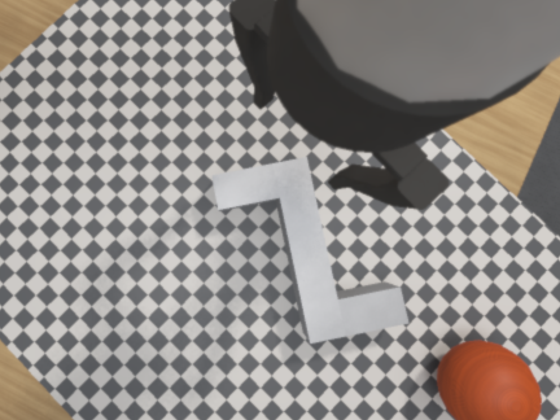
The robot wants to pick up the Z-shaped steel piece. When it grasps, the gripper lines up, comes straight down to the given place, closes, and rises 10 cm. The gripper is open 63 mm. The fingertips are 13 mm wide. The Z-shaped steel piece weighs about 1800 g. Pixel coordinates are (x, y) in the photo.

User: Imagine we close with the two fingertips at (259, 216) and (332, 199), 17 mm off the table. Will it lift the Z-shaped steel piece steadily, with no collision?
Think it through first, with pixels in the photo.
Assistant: Way in: clear.
The fingers overlap it by 17 mm from their tips.
Width at the pads: 28 mm
Once gripped, the pads press on it head-on.
Weight: about 1800 g
Center of mass: (304, 247), 33 mm horizontally from the middle of where it's gripped
That's more twist than the pads can resist.
Answer: No.
